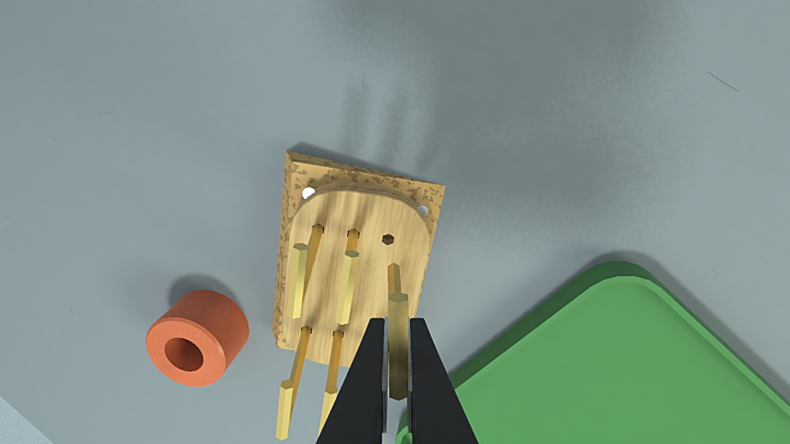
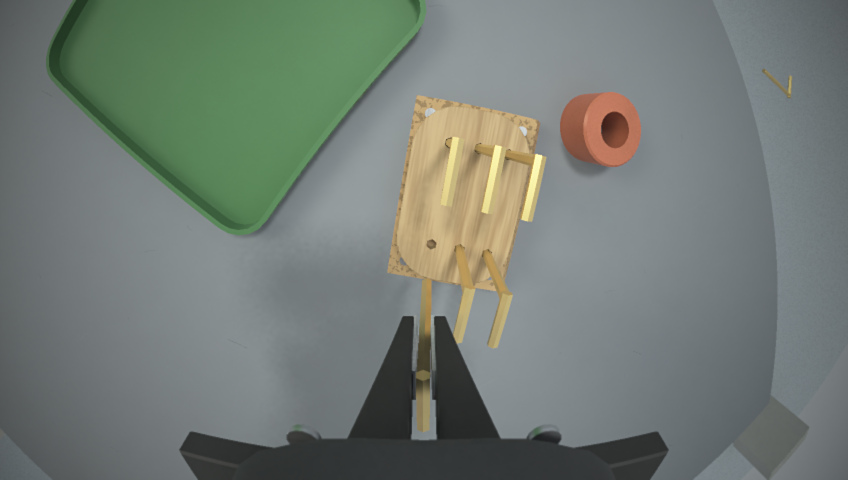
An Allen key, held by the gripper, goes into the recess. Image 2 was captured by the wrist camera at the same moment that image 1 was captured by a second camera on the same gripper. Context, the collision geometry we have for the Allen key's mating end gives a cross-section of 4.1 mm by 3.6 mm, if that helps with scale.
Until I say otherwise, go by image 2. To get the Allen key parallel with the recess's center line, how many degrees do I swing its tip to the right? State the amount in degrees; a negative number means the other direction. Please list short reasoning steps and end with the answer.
Tip at [426, 282]
50 mm back along its center line: [423, 370]
If it were straight, that would be at [422, 355]
The difference has a component of 1.5 px to the right
At about 3.84 px/mm, that's 1.5 / 3.84 = 0.4 mm
Its rear end leans asin(0.4 / 50) = 0° that way
So: 0
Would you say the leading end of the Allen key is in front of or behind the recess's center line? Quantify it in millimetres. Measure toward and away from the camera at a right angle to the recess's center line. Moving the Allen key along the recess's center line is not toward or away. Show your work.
Image 2: tip at [426, 282], recess at [431, 244]
Image 1: tip at [393, 268], recess at [388, 239]
Let g be the gap along the axis, d the offset away from image 2's camera, and s the offset to the right in image 2
s ≈ -1.2 mm
In image 2 it looks 14.6 mm out along the axis: 0.28 g + 0.96 d + 0.01 s = 14.6
In image 1 it looks 8.9 mm out along the axis: 0.45 g - 0.89 d - 0.04 s = 8.9
Solving: g = 31.6 mm, d = 6.0 mm
So: 6.0 mm behind
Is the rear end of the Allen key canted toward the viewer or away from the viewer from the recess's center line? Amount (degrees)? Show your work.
Tip at [426, 282]
50 mm back along its center line: [423, 370]
If it were straight, that would be at [422, 355]
The difference has a component of 16.1 px away from the viewer
At about 3.1 px/mm, that's 16.1 / 3.1 = 5.2 mm
Its rear end leans asin(5.2 / 50) = 6° that way, so its tip points toward the viewer
So: 6 deg away
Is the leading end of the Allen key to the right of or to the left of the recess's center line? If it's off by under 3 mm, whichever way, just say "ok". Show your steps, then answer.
Tip at [426, 282], recess at [431, 244]
Gap along the axis ≈ 31.4 mm
Pushed straight in, it lands at [428, 256]
Its miss has a component of 2.5 px to the left
Scale that way ≈ 2.18 px/mm
Offset = 2.5 / 2.18 = 1.1 mm
So: ok
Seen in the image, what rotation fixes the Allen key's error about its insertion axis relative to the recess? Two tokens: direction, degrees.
clockwise 10
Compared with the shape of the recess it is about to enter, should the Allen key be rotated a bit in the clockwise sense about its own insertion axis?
Yes
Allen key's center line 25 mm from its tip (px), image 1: [395, 309]
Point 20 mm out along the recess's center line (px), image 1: [388, 266]
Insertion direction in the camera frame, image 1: [-0.03, -0.42, 0.91]
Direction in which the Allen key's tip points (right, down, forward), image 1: [-0.02, -0.32, 0.95]
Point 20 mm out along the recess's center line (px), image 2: [430, 258]
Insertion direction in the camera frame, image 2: [0.03, -0.27, 0.96]
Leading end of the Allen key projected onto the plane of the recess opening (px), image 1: [391, 225]
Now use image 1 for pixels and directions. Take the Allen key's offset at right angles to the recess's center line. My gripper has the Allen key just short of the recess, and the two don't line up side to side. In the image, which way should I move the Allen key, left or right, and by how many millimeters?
Left, 1.5 mm
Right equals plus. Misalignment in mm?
1.5 mm
